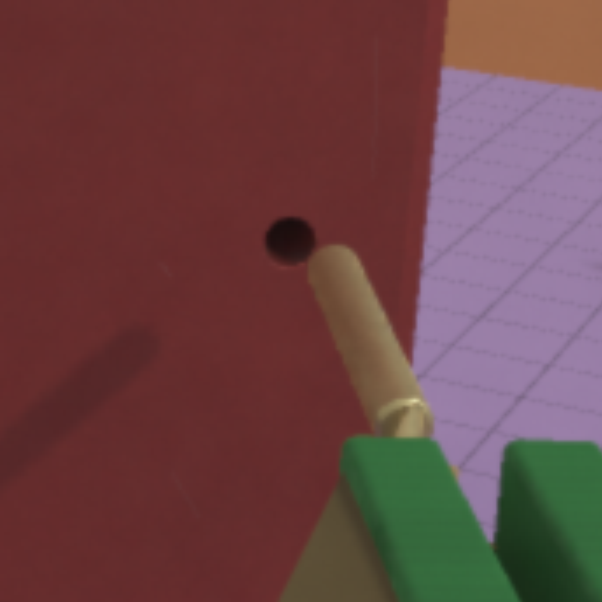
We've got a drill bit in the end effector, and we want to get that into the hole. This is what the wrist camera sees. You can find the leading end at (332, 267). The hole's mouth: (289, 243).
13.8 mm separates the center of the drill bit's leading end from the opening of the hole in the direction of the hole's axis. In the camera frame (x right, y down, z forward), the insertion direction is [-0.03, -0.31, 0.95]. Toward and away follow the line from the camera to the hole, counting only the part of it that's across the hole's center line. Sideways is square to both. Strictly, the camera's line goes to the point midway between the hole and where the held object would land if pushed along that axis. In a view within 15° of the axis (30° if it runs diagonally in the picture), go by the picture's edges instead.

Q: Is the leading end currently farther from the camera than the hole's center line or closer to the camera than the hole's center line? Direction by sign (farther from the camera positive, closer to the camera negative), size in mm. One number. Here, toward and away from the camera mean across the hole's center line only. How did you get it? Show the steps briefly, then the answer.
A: Leading end at (332, 267), hole at (289, 243)
Gap along the axis ≈ 13.8 mm
Pushed straight in, it lands at (306, 211)
Its miss has a component of 22.4 px closer to the camera
Scale that way ≈ 11.98 px/mm
Offset = 22.4 / 11.98 = 1.9 mm
=> -1.9

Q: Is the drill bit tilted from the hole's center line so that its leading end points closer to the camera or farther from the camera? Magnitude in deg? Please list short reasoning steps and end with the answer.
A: Leading end at (332, 267)
20 mm back along its center line: (383, 379)
If it were straight, that would be at (379, 367)
The difference has a component of 13.0 px farther from the camera
At about 14.32 px/mm, that's 13.0 / 14.32 = 0.9 mm
Its tail end leans asin(0.9 / 20) = 3° that way, so its leading end points closer to the camera
=> closer, 3°

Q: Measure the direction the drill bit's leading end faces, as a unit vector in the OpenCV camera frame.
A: [-0.04, -0.35, 0.94]

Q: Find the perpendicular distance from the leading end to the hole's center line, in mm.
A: 2.9 mm

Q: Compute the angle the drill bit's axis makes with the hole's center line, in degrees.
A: 3°
